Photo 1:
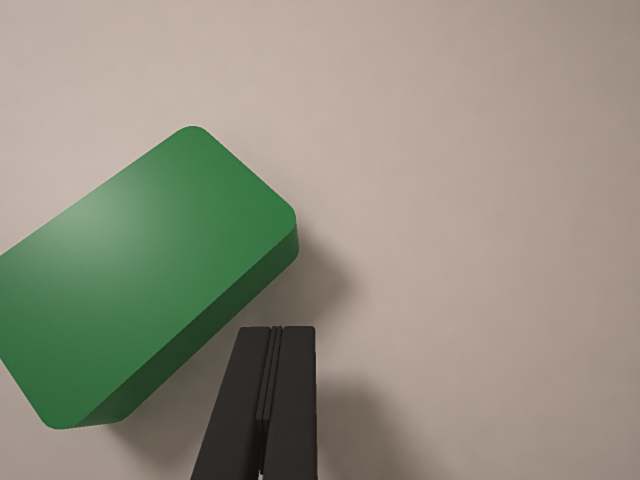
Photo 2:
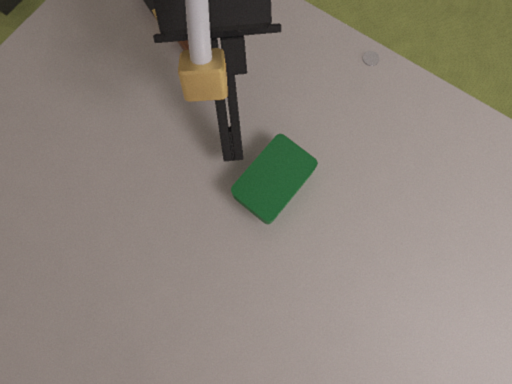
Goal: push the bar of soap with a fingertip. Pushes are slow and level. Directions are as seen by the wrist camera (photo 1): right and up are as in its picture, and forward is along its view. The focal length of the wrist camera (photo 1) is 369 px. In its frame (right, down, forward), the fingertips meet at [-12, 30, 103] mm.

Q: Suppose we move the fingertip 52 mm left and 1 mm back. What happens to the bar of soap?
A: It slides, and turns clockwise by about 30° (seen from above).

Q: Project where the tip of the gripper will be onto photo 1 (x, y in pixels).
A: [89, 349]

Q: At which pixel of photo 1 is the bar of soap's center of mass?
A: [154, 265]
